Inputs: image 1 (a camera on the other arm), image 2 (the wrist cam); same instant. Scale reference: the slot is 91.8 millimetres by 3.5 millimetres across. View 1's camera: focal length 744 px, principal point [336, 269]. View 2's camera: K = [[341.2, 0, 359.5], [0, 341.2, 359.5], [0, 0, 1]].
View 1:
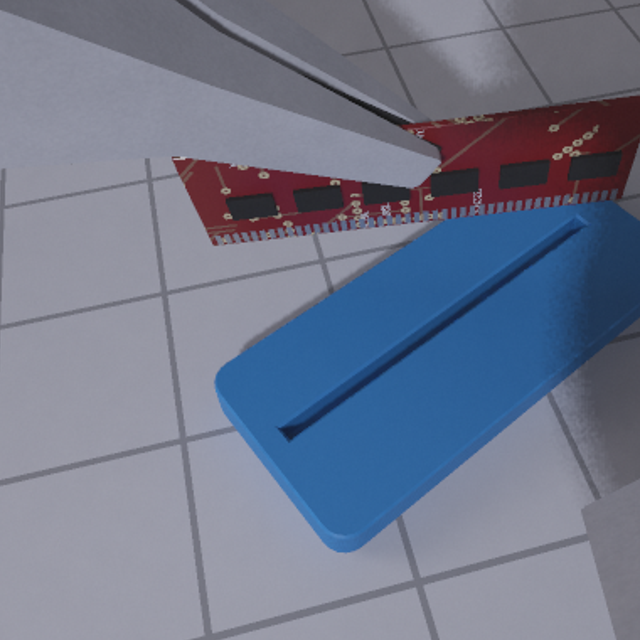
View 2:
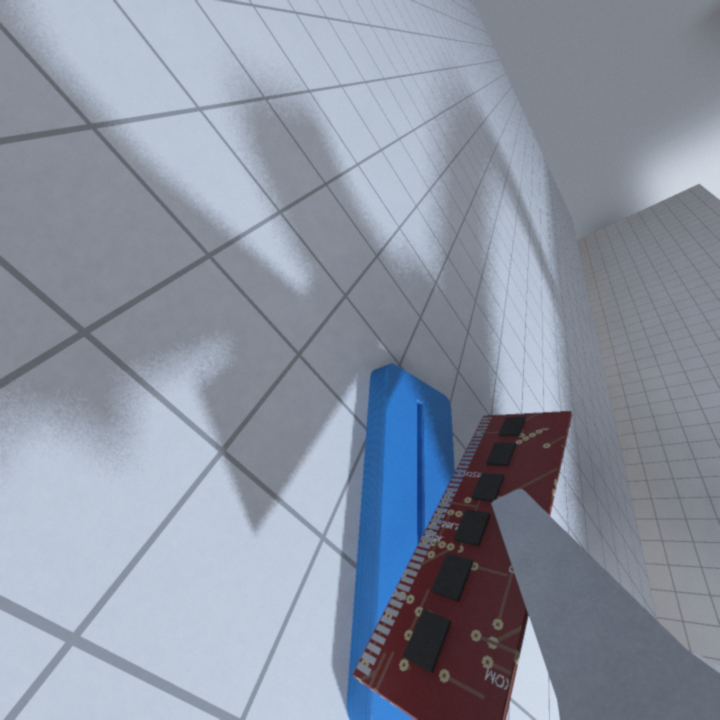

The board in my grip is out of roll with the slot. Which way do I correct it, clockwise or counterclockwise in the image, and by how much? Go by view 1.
Counterclockwise, by 36°.
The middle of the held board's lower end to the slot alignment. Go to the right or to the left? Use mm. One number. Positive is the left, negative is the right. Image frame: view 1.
-10.5
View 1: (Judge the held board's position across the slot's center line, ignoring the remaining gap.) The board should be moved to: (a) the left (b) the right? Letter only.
b
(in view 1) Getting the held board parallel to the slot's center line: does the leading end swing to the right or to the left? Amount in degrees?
5° left
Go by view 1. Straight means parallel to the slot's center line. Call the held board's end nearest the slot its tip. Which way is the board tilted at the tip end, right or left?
Right
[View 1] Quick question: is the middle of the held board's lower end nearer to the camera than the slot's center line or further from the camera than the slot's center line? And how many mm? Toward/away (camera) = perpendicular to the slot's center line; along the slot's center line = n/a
12.1 mm further
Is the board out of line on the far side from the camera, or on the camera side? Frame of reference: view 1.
On the far side from the camera, 12.1 mm.
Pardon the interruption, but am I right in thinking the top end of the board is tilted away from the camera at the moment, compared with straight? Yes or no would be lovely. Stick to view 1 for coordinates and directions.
No
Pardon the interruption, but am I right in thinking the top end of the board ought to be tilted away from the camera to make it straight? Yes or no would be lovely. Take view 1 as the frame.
Yes
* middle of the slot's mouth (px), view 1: [447, 315]
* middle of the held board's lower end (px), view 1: [412, 220]
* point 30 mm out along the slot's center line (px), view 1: [462, 230]
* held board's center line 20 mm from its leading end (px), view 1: [408, 162]
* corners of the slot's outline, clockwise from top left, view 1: [281, 425], [574, 216], [585, 224], [291, 437]
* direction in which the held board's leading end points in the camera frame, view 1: [0.13, 0.52, 0.84]
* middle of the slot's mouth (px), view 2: [421, 521]
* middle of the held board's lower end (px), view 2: [437, 508]
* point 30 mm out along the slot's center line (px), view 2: [503, 522]
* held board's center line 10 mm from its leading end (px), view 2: [468, 513]
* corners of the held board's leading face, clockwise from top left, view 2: [481, 418], [482, 422], [360, 666], [357, 662]
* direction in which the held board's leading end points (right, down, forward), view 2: [-0.70, 0.16, 0.69]
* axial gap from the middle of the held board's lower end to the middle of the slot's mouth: 17.4 mm
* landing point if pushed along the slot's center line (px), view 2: [392, 509]
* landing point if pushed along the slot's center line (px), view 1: [408, 268]
